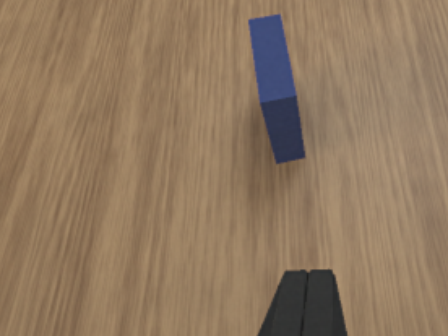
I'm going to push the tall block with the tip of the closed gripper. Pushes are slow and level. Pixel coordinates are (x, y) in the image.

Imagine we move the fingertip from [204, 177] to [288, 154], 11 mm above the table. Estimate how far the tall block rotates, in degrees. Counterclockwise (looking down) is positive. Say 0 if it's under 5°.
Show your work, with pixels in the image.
In the image, it goes mostly right.
The center of mass is at [278, 92]. Projected to the push's height, it's at [283, 115].
The push's line passes below the center of mass.
Pushing right, below the center of mass, turns it counterclockwise.
Answer: 22
